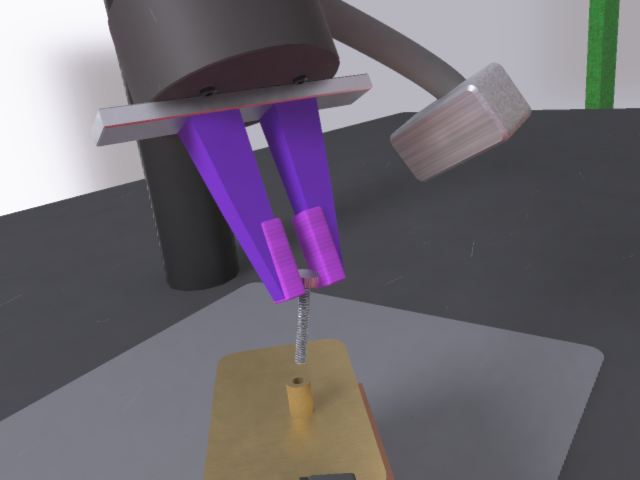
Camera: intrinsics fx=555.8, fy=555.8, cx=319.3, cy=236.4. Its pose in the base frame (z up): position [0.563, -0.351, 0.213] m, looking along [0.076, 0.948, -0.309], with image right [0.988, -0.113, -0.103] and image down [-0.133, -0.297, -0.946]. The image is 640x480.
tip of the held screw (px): [300, 362]
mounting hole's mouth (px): [298, 380]
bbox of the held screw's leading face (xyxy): [295, 359, 305, 364]
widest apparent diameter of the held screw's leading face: 11 px
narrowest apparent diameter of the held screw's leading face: 5 px
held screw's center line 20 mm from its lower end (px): [303, 308]
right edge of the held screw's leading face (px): [306, 362]
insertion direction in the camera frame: [0.10, 0.95, 0.31]
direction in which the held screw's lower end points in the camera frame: [-0.06, 0.97, 0.25]
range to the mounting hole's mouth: 20.6 cm
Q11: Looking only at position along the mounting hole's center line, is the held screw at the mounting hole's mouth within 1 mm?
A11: no
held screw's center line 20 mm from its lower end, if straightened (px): [293, 310]
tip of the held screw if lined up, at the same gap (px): [295, 358]
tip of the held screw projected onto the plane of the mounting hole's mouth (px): [303, 385]
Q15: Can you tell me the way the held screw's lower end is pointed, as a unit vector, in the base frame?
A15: [-0.17, -0.04, -0.98]
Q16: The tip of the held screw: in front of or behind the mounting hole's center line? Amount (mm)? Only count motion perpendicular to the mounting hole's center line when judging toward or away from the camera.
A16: 3 mm in front
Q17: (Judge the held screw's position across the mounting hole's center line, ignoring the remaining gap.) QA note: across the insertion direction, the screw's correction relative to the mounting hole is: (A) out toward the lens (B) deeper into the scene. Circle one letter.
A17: B
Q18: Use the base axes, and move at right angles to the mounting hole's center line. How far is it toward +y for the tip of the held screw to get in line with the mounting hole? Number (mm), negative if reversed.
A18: 3
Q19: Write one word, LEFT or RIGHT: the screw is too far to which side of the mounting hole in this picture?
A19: RIGHT
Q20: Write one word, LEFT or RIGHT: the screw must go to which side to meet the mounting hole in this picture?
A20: LEFT
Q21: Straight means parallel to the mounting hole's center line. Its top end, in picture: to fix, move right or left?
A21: left
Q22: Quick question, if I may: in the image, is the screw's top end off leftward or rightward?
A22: It is off 10° rightward.
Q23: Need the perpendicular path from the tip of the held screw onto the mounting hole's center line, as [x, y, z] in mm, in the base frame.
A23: [-1.6, 3.2, 0.0]
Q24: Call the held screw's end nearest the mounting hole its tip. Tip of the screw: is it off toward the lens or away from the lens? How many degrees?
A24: Toward the lens, 3°
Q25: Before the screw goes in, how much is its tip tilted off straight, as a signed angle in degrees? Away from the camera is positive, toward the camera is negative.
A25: -3°
